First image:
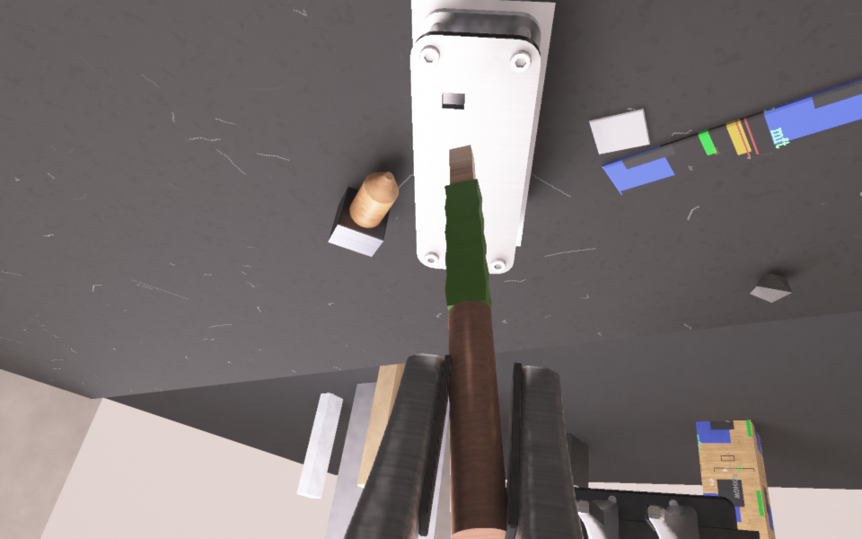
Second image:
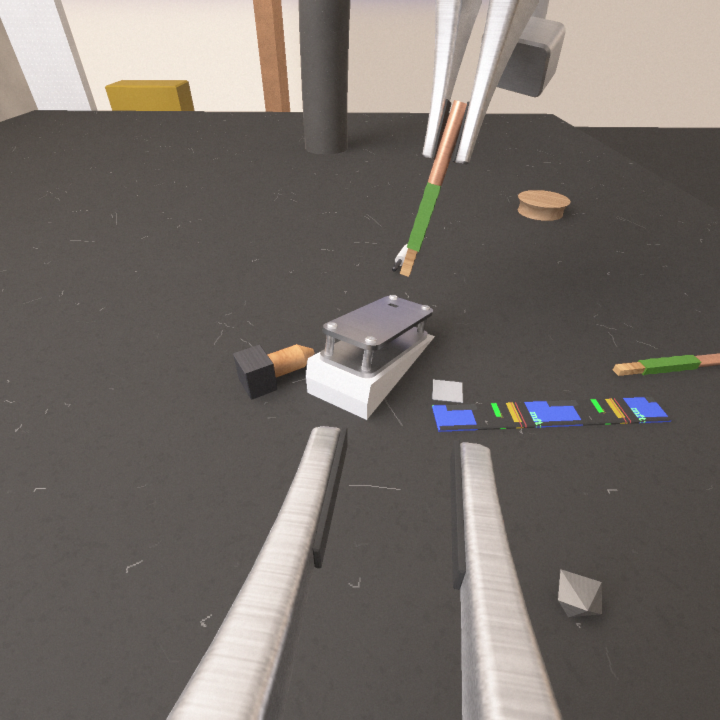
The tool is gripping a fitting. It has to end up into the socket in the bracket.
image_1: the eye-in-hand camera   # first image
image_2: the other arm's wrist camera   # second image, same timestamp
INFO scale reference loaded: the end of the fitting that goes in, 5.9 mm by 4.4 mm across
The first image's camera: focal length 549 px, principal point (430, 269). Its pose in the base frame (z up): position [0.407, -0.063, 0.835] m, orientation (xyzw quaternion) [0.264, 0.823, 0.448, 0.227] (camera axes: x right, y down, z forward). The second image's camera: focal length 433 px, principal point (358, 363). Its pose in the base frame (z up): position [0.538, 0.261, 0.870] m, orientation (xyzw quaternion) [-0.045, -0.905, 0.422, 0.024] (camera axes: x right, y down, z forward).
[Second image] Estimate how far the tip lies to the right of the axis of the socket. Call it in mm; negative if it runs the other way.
3.5
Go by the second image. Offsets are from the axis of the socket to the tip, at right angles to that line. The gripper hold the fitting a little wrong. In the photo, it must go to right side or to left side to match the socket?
Left side
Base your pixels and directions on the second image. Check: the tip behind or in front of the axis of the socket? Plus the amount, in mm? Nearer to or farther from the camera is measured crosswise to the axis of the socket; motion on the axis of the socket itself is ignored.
4.3 mm in front
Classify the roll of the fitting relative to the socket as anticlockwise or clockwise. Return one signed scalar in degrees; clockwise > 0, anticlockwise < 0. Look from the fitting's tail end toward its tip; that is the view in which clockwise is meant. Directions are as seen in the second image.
-14.6
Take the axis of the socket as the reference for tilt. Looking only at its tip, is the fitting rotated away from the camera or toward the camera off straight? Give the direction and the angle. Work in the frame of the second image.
Away from the camera, 2.8°
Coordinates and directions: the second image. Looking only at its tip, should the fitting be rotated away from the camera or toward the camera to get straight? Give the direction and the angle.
Toward the camera, 2.8°
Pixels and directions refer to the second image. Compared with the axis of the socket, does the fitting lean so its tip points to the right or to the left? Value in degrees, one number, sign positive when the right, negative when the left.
-7.0
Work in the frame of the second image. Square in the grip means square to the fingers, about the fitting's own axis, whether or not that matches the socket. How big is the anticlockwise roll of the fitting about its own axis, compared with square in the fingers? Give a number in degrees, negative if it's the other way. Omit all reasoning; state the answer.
14.7
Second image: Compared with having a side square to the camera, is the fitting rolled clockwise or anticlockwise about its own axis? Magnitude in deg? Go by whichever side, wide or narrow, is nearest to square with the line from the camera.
Can't tell exactly from this view: somewhere between 44.0 deg clockwise and 6.0 deg anticlockwise. A closer look or another angle would help.
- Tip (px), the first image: (461, 153)
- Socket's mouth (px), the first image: (453, 101)
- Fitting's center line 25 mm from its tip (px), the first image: (464, 212)
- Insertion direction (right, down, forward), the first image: [0.14, -0.70, 0.70]
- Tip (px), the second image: (404, 274)
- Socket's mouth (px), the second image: (393, 305)
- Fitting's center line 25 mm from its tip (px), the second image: (417, 236)
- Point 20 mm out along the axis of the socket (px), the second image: (398, 276)
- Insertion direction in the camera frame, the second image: [-0.14, 0.88, 0.45]
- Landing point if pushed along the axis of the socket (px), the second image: (398, 308)
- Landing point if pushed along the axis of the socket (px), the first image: (469, 110)
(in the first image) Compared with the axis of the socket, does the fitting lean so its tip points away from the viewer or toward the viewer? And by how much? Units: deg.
1.4 deg away
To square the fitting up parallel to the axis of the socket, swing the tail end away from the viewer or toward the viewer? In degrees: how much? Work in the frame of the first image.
1.4 deg away
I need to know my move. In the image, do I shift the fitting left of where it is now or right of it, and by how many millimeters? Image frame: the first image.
Left of it, 5.3 mm
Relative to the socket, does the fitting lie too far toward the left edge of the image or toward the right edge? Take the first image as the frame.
It lies too far toward the right edge.
